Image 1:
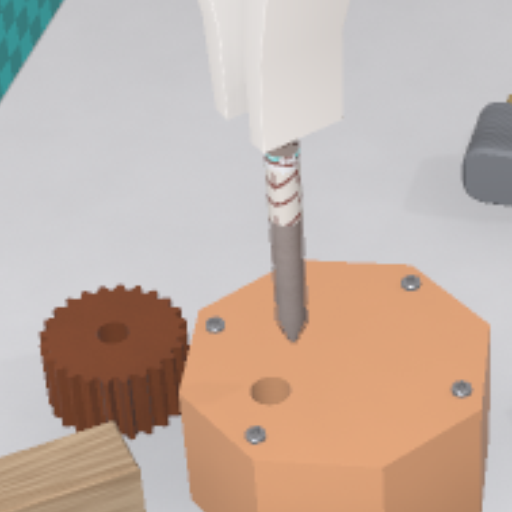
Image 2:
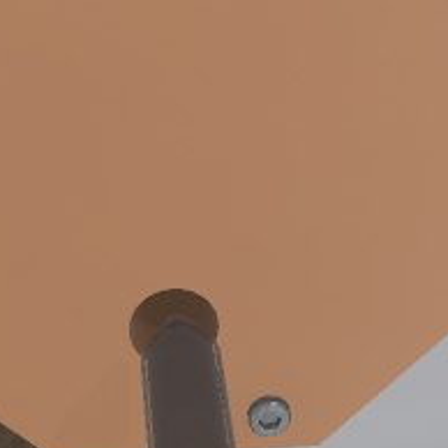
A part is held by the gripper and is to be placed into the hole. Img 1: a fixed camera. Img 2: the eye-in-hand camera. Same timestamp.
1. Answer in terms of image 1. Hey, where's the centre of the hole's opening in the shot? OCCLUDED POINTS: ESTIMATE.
(270, 390)
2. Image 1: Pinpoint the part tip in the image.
(293, 341)
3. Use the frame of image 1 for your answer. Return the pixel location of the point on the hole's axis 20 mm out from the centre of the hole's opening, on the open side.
(266, 336)
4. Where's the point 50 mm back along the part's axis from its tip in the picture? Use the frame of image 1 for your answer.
(284, 198)
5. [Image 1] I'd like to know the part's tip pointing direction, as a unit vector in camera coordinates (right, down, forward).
[0.05, 0.75, 0.66]
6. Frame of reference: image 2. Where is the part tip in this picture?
(176, 322)
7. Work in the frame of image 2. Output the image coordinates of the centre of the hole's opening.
(173, 328)
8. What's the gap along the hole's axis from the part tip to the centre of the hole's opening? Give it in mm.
13 mm
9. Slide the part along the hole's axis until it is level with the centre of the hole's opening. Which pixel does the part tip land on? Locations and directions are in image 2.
(170, 266)
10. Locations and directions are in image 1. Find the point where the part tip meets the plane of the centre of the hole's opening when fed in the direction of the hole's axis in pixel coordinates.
(295, 376)
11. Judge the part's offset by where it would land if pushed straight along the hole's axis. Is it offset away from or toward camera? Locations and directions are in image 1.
Away
